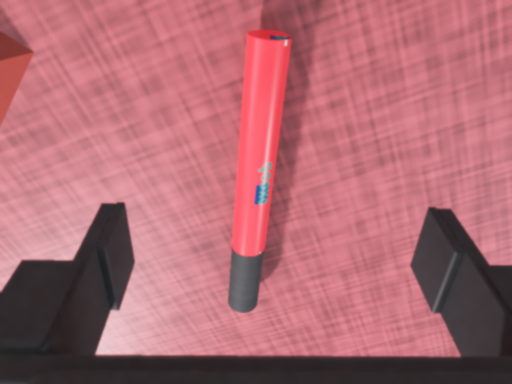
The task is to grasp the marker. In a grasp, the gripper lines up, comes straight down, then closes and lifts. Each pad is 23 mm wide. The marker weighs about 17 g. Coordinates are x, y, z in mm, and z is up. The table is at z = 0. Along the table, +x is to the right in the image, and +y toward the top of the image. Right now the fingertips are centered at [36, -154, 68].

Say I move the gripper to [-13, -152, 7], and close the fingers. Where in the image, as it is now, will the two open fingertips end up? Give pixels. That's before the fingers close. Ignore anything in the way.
[47, 138] and [255, 143]

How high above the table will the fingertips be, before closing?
7 mm

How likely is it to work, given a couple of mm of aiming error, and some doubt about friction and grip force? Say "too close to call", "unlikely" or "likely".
unlikely
